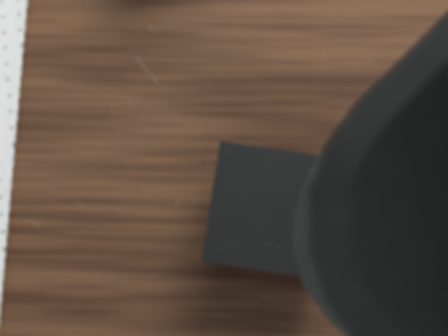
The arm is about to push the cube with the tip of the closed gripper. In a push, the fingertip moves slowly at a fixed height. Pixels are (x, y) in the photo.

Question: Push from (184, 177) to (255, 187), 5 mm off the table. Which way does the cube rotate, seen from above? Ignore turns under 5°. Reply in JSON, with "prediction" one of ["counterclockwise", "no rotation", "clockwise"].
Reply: {"prediction": "clockwise"}
